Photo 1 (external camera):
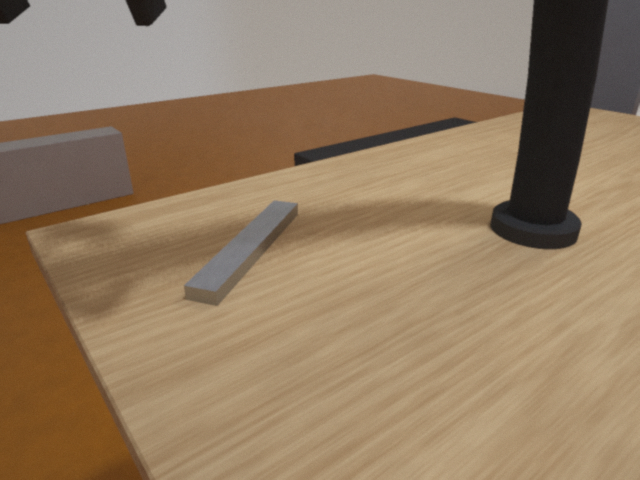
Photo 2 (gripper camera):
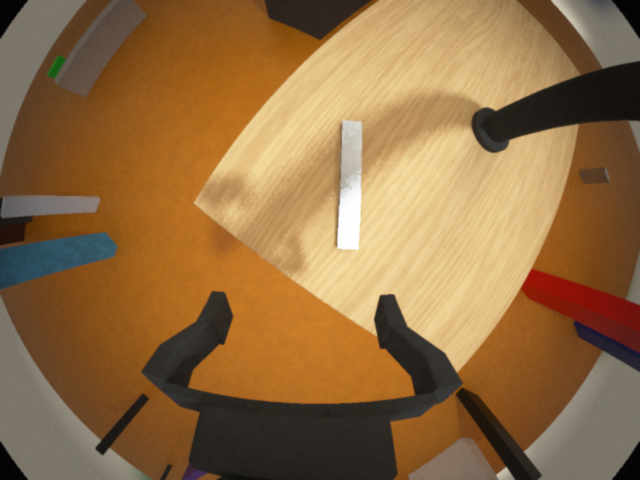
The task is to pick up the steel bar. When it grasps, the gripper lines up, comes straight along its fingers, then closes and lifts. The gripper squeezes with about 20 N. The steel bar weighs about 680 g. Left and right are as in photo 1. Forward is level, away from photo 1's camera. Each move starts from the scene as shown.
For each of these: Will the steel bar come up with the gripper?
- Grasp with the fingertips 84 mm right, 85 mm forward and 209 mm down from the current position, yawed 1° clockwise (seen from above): Yes.
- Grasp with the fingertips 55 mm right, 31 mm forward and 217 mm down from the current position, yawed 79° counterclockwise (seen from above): No.
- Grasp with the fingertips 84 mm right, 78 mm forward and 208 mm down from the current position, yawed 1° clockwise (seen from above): Yes.
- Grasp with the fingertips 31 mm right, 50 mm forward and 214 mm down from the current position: No.
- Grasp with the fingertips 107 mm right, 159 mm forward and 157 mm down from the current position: No.
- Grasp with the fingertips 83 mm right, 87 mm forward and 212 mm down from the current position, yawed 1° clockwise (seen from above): Yes.
